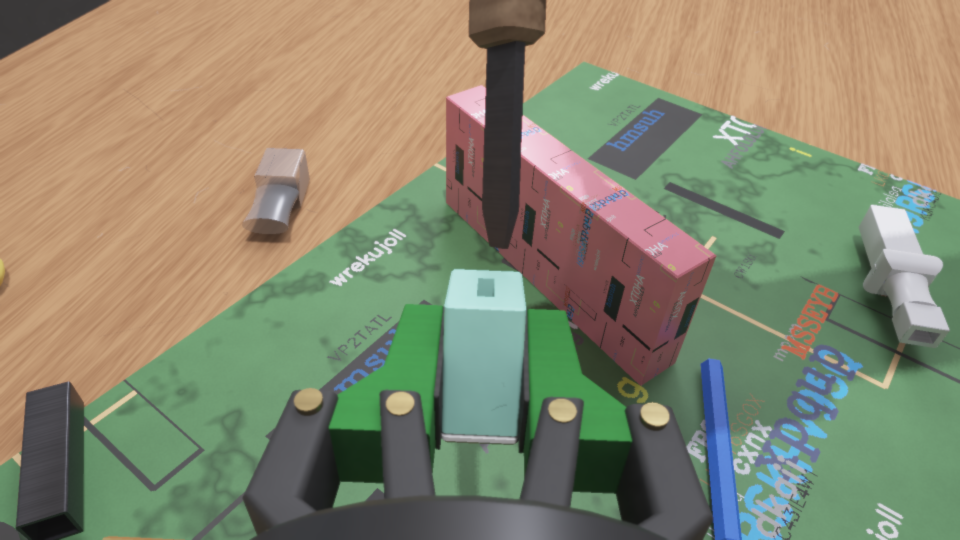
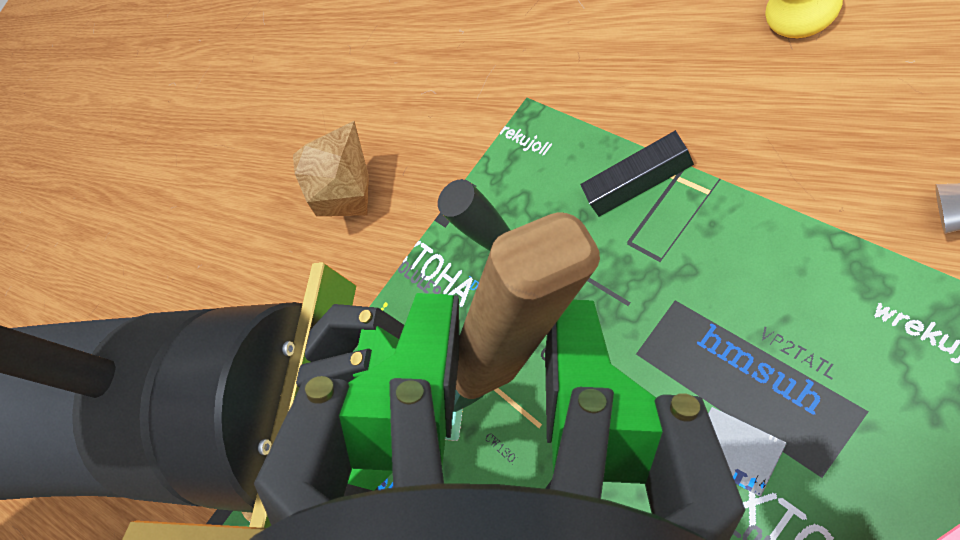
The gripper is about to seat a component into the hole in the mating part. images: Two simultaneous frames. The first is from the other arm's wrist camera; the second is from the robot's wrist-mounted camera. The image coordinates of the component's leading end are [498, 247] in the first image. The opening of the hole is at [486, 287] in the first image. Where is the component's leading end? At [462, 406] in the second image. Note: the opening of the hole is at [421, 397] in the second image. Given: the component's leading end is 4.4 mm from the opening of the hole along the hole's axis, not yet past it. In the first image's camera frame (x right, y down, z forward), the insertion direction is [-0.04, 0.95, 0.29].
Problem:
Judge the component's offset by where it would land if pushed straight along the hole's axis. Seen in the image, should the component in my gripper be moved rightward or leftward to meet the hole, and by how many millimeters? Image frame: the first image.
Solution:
Leftward, 2.2 mm
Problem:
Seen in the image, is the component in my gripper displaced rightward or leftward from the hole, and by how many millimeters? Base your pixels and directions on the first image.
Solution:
Rightward, 2.2 mm
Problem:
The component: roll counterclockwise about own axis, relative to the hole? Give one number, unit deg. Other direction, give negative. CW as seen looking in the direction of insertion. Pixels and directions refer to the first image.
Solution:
34
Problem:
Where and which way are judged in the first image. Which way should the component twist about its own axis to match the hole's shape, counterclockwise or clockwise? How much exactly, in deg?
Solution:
Clockwise, 34 degrees
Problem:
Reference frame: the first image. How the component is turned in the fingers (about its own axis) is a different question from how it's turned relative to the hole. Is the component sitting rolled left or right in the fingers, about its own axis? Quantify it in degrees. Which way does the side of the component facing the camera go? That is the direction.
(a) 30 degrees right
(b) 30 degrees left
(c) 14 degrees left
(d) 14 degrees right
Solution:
a
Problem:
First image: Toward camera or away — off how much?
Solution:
13.2 mm away from the camera.
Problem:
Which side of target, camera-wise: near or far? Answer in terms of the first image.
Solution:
Far.
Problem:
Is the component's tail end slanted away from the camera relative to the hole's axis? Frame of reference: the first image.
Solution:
Yes
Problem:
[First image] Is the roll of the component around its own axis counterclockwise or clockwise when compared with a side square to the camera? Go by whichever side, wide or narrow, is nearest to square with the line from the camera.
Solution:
Counterclockwise
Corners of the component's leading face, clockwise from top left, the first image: [489, 246], [494, 246], [508, 248], [503, 249]
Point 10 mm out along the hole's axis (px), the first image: [488, 236]
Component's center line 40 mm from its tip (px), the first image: [505, 49]
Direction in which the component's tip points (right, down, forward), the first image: [-0.03, 0.99, 0.14]
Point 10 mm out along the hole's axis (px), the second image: [417, 389]
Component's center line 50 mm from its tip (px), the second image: [487, 360]
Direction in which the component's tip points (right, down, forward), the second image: [-0.14, 0.39, 0.91]
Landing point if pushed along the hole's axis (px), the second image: [462, 409]
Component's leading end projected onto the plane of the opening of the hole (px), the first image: [497, 267]
